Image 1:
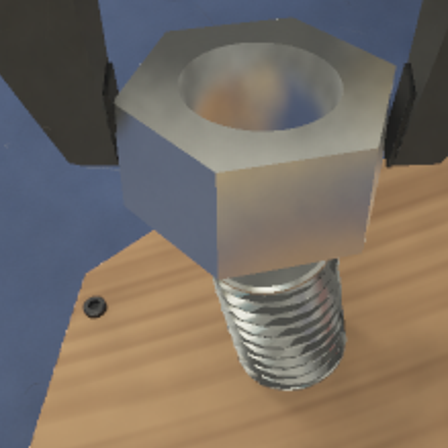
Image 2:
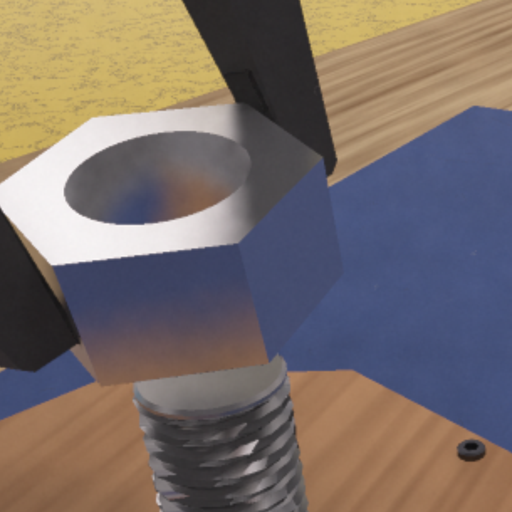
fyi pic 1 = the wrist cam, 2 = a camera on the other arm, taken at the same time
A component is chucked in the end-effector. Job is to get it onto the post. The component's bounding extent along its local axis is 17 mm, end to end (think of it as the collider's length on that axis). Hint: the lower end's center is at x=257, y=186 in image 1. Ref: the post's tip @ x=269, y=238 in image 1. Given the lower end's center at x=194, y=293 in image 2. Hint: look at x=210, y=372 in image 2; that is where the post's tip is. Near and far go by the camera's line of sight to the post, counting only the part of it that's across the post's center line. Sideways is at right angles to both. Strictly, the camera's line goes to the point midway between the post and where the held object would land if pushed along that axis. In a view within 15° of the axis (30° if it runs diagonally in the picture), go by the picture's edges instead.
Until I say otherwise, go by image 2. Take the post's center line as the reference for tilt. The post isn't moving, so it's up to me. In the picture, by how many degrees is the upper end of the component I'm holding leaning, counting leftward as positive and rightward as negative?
5°
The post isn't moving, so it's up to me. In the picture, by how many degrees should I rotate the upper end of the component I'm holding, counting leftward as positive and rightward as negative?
-5°
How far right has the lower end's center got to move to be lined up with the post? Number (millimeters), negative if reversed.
0.1
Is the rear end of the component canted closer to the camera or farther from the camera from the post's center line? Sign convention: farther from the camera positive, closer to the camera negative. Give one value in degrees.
-10
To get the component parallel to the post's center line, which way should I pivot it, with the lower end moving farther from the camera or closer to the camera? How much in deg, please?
closer, 10°
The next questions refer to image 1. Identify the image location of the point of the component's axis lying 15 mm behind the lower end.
x=260, y=96
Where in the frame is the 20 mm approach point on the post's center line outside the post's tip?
x=247, y=139
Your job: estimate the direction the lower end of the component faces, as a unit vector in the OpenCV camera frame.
[0.00, 0.81, 0.59]
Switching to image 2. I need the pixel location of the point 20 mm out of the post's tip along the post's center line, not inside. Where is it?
x=184, y=230
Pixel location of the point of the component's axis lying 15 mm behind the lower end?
x=163, y=190
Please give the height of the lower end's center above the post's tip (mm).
11.4 mm
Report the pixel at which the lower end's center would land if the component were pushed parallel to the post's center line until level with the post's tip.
x=209, y=372
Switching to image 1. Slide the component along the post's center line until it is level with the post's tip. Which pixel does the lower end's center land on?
x=269, y=239
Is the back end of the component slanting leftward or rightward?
It slants rightward.
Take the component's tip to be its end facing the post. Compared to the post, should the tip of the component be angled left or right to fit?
Right.
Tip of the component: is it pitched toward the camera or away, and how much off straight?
Toward, 4°
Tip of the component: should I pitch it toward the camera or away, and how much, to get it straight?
Away, 4°
